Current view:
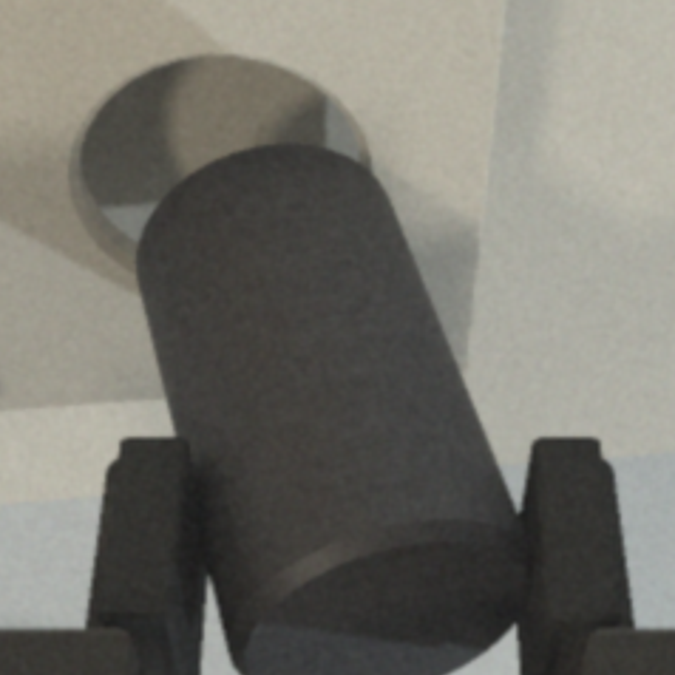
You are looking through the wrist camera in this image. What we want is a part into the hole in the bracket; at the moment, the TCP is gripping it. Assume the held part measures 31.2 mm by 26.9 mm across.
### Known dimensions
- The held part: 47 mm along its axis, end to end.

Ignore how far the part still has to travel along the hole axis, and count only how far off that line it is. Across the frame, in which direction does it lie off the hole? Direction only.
right

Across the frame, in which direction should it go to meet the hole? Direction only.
left

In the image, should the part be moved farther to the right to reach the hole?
No

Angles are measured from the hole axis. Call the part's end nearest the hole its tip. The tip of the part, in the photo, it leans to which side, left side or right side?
left

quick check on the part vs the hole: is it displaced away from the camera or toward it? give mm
away from the camera, 6 mm

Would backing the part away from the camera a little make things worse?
Yes

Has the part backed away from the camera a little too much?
Yes
